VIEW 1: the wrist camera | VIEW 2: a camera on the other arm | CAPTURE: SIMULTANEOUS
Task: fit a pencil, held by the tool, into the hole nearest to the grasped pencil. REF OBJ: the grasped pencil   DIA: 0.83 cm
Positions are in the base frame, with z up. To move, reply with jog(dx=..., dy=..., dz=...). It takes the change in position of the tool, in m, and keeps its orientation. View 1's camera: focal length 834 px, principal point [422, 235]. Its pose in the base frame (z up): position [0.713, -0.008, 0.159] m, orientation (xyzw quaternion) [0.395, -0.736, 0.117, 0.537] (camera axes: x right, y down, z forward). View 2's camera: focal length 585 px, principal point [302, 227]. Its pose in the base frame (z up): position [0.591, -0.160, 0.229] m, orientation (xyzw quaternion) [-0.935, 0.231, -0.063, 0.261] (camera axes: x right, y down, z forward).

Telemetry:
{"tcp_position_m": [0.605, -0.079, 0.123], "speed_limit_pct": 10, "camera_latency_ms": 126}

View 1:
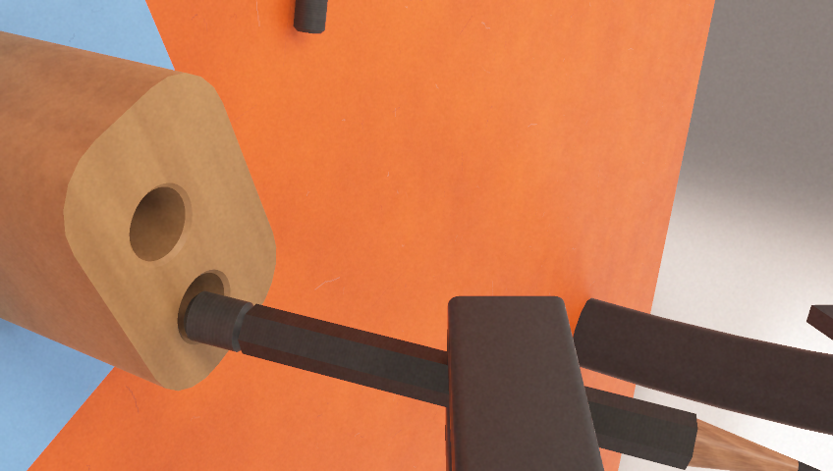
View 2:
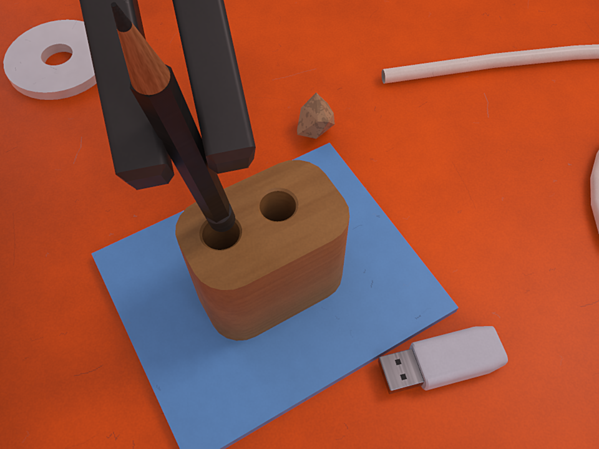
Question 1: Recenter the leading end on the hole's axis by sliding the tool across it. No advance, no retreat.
jog(dx=-0.002, dy=-0.003, dz=0.000)
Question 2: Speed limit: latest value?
10%
